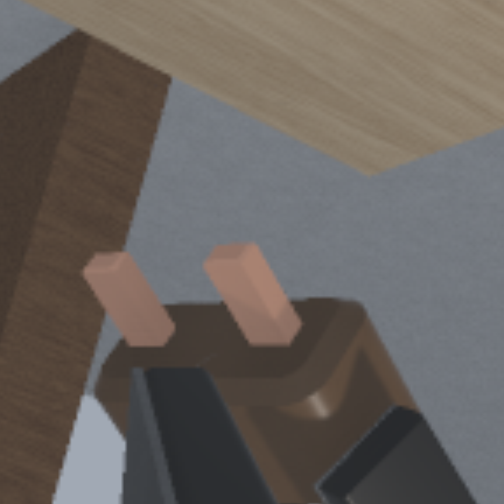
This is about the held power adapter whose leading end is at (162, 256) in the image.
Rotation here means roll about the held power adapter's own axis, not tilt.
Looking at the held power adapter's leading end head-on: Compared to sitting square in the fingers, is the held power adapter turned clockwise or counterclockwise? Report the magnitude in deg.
18.8° counterclockwise
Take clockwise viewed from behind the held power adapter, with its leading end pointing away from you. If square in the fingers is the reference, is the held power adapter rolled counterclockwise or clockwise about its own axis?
clockwise
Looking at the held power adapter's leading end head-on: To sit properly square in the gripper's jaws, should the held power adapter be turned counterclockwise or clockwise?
clockwise
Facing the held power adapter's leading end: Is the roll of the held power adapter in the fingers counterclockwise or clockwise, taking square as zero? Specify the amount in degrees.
18.8° counterclockwise
